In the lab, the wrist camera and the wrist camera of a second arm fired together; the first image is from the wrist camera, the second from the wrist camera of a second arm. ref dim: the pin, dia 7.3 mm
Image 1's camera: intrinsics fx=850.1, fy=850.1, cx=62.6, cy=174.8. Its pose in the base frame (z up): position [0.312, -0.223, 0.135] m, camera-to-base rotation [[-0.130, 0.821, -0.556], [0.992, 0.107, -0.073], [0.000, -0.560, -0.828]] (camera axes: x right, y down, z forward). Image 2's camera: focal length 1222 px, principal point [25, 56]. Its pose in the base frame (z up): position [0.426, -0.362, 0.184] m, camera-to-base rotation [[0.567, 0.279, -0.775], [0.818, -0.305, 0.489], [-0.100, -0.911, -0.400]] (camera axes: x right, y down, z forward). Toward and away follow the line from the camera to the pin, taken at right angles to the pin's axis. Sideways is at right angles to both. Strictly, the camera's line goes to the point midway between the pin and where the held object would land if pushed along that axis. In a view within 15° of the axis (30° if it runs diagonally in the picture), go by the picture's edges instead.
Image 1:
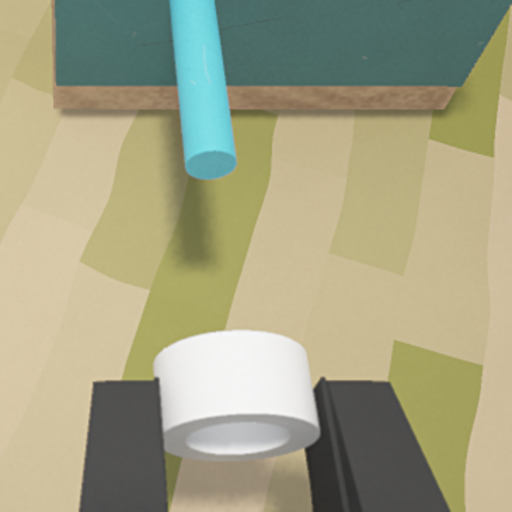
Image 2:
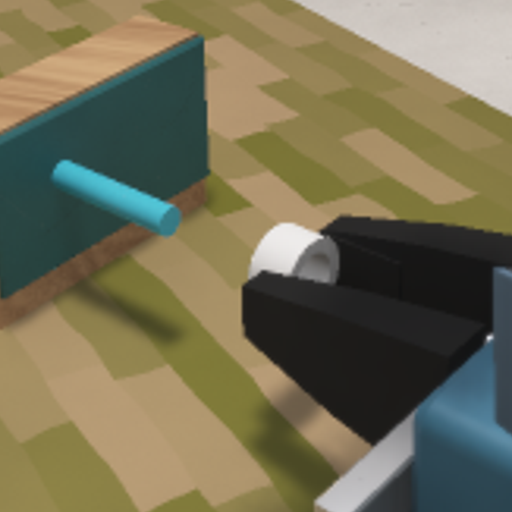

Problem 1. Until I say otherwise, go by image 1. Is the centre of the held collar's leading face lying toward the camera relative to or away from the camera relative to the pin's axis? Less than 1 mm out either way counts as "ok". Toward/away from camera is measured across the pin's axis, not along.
Toward
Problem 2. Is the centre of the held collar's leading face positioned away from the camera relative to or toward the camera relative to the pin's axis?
Toward
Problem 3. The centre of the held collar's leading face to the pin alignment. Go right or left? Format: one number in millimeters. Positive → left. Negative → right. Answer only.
-0.6
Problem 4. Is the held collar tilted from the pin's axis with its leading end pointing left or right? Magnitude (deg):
0 degrees
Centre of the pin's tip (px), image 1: [210, 165]
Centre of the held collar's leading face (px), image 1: [228, 360]
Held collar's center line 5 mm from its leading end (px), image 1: [233, 400]
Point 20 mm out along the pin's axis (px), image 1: [225, 292]
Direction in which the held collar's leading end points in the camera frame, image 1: [0.00, -0.83, 0.56]
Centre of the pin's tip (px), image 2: [170, 222]
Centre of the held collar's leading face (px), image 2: [274, 263]
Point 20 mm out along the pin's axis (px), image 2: [240, 252]
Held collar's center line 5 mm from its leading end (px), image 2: [294, 272]
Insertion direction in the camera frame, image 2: [-0.67, -0.24, 0.71]
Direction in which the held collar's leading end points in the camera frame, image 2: [-0.67, -0.24, 0.71]
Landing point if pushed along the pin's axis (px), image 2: [166, 216]
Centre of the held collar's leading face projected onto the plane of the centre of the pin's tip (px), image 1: [205, 156]
